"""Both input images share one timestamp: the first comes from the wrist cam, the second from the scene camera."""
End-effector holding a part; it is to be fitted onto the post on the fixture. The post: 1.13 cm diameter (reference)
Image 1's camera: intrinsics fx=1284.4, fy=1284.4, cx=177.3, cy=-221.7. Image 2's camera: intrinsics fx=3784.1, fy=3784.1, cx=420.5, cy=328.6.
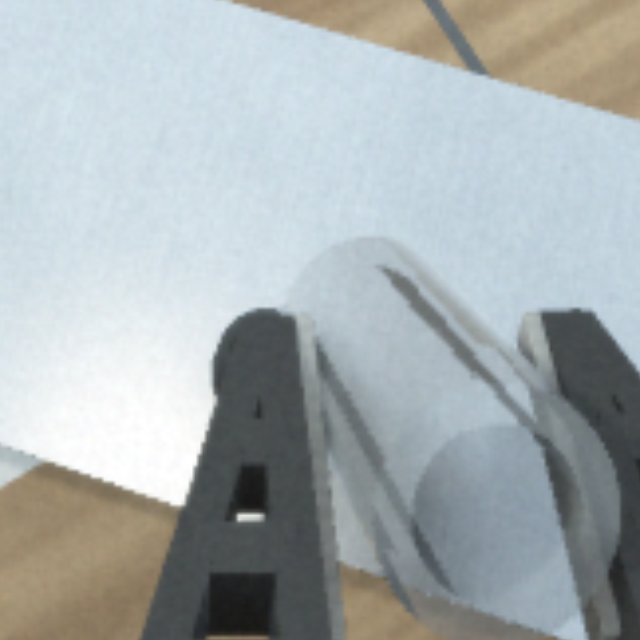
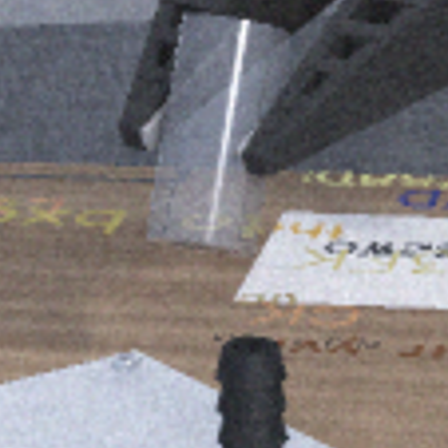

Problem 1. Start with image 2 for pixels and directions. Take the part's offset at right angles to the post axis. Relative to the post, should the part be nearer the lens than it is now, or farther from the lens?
Nearer

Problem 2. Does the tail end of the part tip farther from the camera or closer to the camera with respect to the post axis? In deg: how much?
22.4° farther

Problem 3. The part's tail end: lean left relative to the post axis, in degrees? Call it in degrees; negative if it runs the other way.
-10.9

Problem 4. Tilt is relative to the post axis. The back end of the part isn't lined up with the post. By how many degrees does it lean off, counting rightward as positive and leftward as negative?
+10.9°

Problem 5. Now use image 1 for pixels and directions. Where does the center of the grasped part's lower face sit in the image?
(368, 328)

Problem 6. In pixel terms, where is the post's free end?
(270, 361)

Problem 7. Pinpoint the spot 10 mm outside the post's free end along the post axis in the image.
(278, 353)

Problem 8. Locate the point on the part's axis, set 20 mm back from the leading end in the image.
(431, 419)

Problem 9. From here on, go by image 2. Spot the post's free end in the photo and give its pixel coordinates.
(250, 345)

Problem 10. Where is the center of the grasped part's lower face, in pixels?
(200, 247)

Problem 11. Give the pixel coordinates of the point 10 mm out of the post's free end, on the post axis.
(248, 284)

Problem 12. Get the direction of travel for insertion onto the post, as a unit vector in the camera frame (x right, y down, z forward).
[0.01, 0.94, 0.34]

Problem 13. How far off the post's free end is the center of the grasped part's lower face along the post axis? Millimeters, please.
15 mm

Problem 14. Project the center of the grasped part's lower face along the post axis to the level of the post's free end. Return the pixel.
(202, 338)

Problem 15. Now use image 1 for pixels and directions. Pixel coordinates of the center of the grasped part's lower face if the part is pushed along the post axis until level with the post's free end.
(348, 343)

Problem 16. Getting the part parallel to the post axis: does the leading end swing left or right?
Right

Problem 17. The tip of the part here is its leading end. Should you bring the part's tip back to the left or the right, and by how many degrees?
The right, 5.3°
